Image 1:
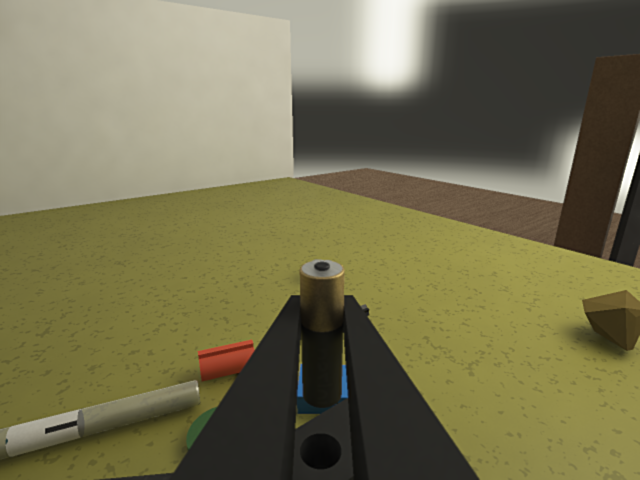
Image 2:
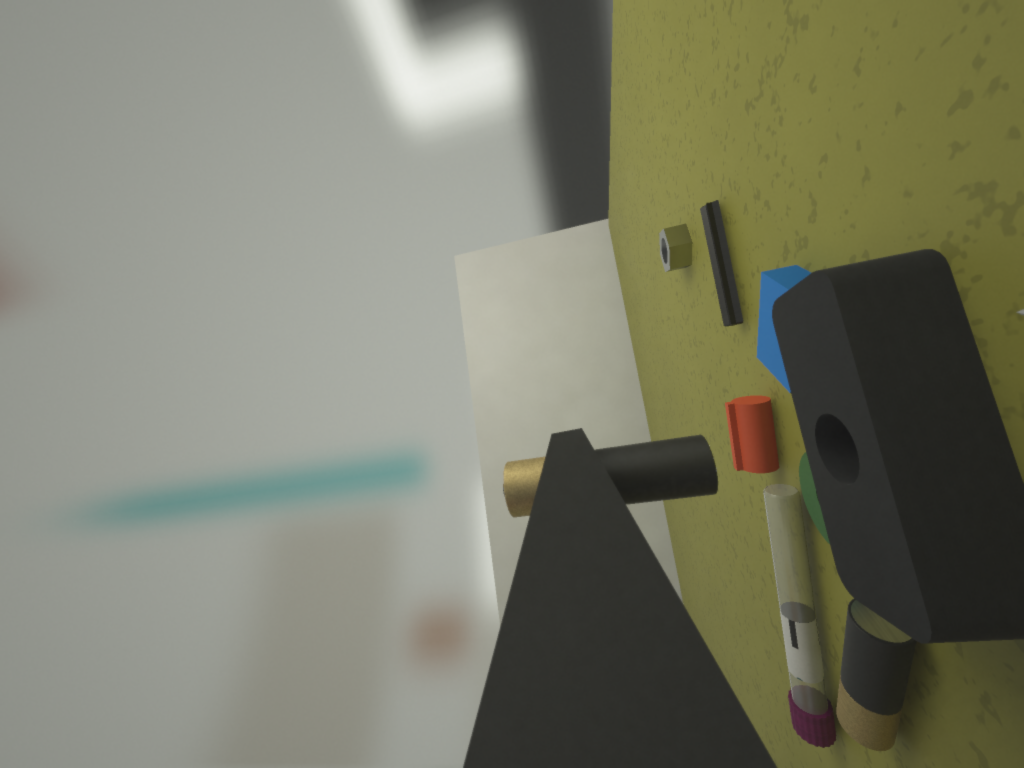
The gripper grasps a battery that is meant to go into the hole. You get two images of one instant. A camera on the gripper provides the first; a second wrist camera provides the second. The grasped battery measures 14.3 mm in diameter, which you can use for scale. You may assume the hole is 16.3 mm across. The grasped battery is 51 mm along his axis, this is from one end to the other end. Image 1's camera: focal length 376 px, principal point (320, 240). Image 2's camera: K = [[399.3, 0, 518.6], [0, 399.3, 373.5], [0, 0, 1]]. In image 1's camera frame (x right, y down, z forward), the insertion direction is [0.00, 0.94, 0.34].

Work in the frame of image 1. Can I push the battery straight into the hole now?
Yes. It's lined up and straight, so guide it straight in.
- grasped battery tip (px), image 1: (322, 393)
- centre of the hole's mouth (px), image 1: (320, 450)
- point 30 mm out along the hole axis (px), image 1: (320, 388)
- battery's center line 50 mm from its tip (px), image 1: (322, 268)
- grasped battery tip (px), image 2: (708, 463)
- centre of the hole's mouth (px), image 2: (835, 448)
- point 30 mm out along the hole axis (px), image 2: (698, 465)
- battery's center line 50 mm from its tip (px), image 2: (509, 489)
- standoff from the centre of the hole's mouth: 27.8 mm
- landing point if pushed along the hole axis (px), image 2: (836, 447)
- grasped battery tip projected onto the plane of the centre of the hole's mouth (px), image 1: (322, 451)
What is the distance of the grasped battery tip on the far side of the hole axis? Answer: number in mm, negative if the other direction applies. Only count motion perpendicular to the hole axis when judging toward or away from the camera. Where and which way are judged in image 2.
-0.6
